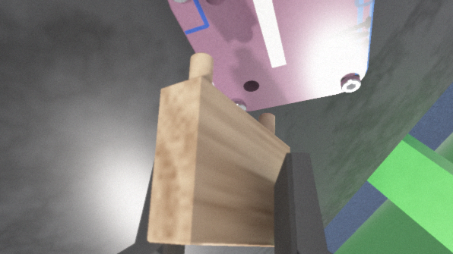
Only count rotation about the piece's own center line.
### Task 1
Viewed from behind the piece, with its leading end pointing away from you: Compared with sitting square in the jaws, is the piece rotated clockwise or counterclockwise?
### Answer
counterclockwise
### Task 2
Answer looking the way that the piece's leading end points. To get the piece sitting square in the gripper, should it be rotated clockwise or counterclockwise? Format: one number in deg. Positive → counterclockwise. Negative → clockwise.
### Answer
-31
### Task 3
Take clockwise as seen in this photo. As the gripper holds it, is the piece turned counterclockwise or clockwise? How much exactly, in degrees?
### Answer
counterclockwise, 31°
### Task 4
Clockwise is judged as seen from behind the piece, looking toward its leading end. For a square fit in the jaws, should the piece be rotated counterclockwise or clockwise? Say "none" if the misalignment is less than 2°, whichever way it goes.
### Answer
clockwise
